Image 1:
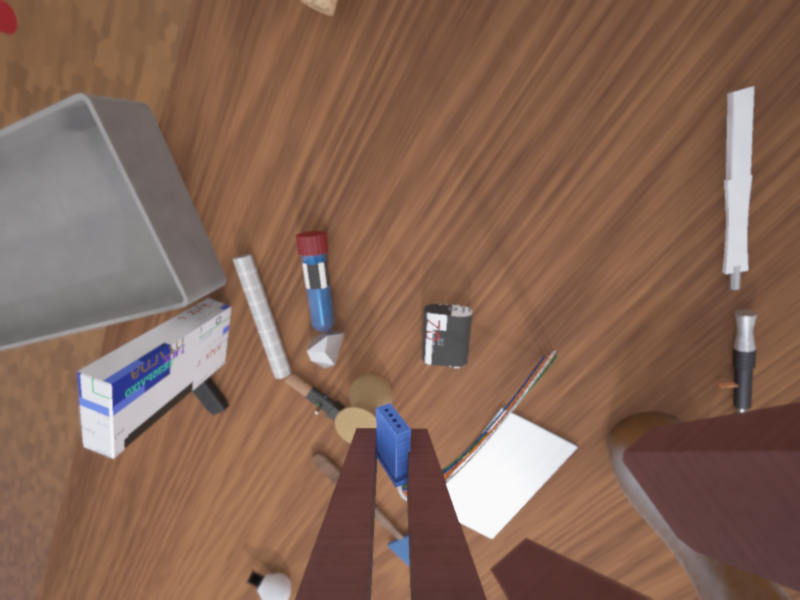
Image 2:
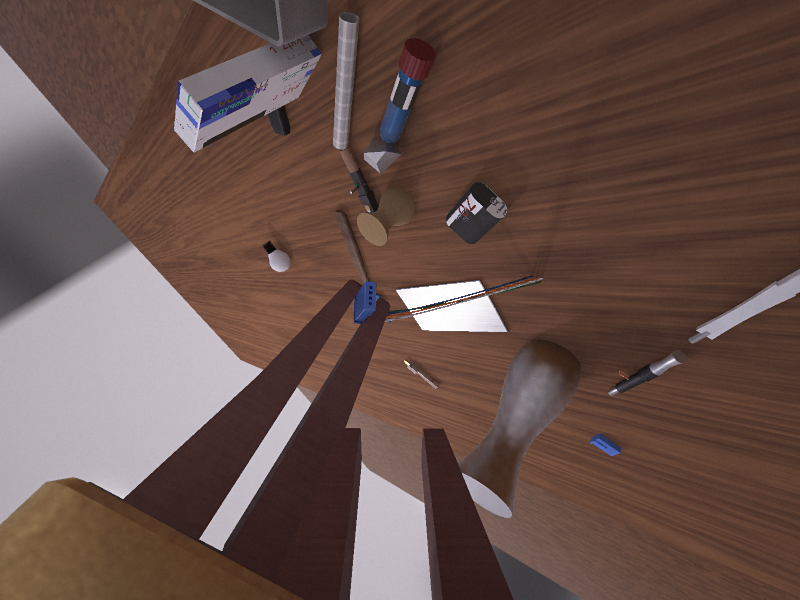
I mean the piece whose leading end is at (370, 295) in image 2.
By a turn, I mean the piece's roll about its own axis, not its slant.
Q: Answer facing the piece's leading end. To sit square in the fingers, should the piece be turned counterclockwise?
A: No
